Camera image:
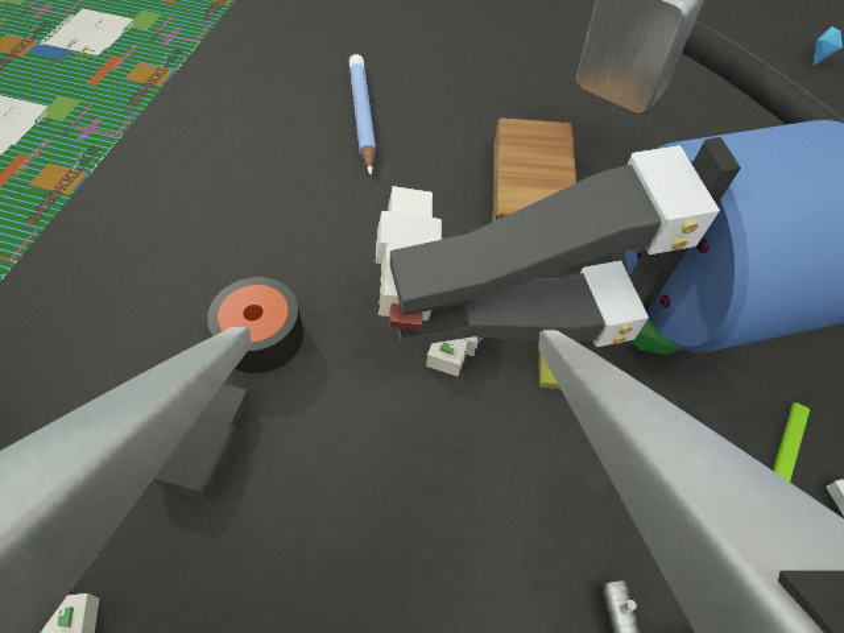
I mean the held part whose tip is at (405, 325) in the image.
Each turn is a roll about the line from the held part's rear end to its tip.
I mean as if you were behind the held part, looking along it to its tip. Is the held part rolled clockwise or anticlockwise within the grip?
anticlockwise
